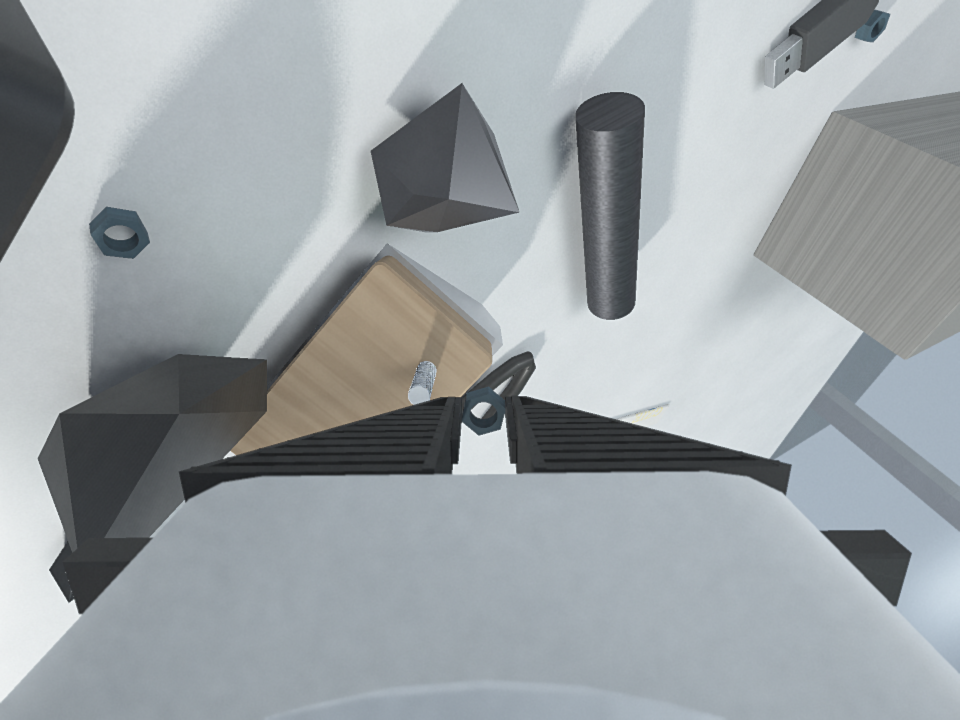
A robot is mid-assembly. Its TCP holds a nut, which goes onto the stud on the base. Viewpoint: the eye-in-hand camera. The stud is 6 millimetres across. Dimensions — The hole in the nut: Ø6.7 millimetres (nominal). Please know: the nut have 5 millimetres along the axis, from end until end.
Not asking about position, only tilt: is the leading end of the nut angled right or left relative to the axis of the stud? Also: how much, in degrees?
Right, 0.4 deg
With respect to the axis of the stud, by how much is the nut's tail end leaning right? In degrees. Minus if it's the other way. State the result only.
-0.4
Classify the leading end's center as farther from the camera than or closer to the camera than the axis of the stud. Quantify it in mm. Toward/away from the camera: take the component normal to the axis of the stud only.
Closer, 2.8 mm
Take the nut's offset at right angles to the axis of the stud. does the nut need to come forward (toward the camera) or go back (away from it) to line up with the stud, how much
back, 2.8 mm
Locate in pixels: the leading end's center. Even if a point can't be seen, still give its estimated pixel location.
(483, 406)
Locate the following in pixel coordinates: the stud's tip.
(419, 396)
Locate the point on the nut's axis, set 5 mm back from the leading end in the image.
(483, 415)
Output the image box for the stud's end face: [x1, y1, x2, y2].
[407, 385, 430, 406]
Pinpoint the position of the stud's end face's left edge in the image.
(407, 394)
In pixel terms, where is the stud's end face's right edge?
(430, 397)
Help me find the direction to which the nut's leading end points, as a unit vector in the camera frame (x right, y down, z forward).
[0.01, -0.33, 0.94]
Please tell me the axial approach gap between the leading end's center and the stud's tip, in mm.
7.5 mm
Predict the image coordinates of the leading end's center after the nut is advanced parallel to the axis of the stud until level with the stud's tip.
(483, 395)
